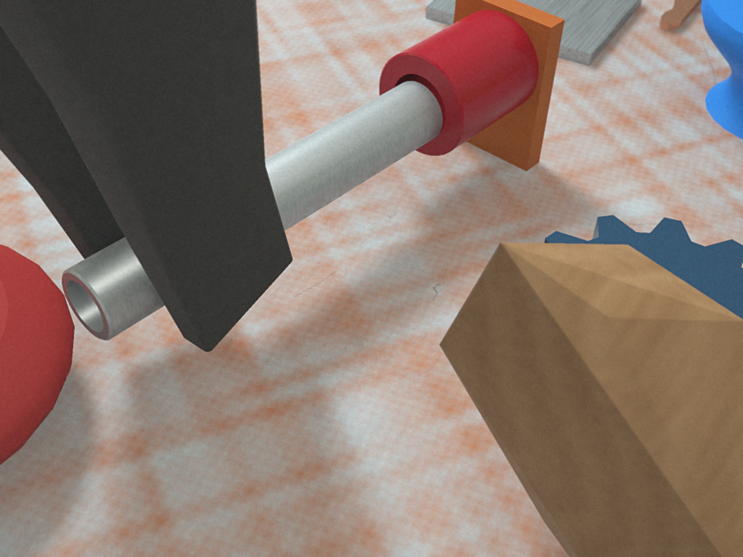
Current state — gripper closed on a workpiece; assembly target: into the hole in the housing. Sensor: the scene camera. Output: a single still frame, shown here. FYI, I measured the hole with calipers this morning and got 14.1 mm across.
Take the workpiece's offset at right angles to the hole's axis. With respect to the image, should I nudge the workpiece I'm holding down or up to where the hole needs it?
up
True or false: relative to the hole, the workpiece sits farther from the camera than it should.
True
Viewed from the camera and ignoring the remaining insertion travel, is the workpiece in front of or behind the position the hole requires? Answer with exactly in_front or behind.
behind
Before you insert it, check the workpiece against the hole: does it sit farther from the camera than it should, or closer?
Farther
